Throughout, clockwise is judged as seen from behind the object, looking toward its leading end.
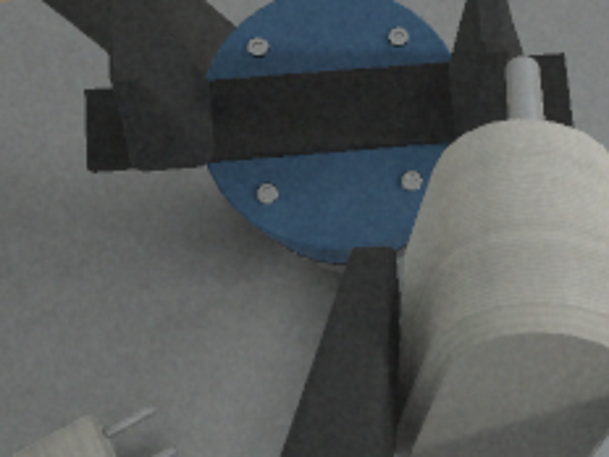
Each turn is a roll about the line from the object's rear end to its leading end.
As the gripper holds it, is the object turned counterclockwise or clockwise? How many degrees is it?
Clockwise, 15°
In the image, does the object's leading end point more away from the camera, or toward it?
Away
